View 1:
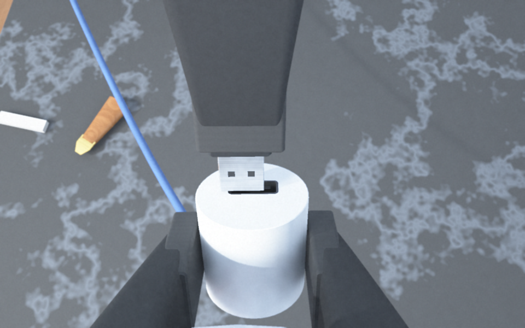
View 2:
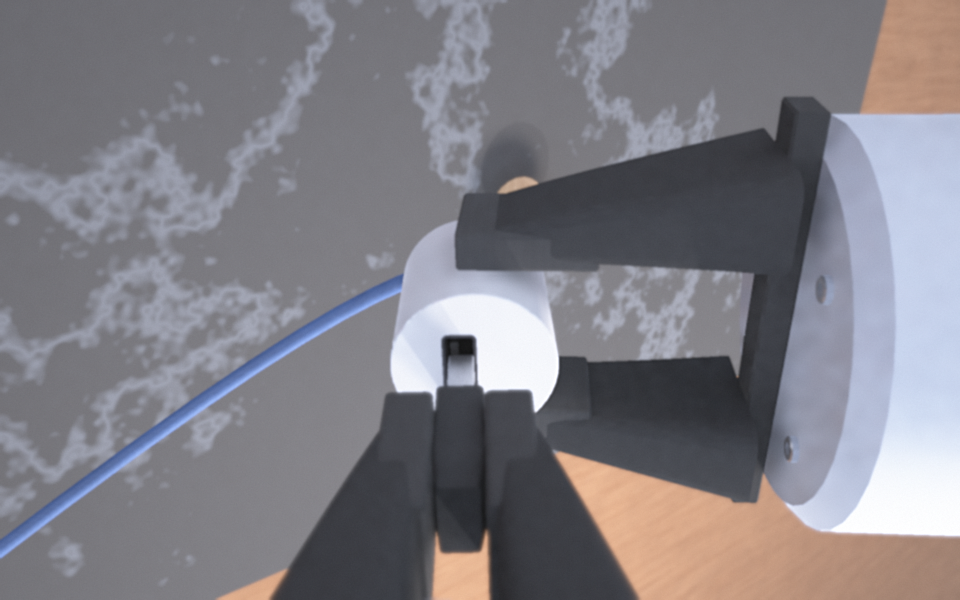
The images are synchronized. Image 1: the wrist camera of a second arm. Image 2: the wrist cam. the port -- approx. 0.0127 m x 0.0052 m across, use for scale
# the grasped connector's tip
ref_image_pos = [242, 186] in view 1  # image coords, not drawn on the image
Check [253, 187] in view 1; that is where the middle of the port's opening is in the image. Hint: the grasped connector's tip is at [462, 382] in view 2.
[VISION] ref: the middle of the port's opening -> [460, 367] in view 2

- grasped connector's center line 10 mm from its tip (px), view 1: [241, 155]
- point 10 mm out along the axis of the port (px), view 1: [252, 156]
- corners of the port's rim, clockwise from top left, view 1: [231, 182], [275, 181], [276, 192], [229, 193]
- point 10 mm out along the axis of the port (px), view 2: [459, 399]
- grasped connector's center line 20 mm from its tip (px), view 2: [460, 452]
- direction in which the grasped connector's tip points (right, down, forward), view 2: [-0.01, -0.48, 0.87]
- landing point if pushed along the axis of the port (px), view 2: [462, 380]
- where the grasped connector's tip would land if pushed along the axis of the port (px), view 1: [242, 188]
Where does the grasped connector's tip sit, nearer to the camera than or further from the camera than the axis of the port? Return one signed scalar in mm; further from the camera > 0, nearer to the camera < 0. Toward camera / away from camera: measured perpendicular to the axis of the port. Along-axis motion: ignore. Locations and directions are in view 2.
2.9
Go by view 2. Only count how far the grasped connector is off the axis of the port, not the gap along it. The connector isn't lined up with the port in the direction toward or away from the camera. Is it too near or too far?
Too far
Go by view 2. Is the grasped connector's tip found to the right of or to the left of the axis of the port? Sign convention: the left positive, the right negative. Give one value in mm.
-0.5
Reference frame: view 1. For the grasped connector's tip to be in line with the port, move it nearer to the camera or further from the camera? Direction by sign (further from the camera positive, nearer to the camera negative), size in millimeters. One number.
0.2
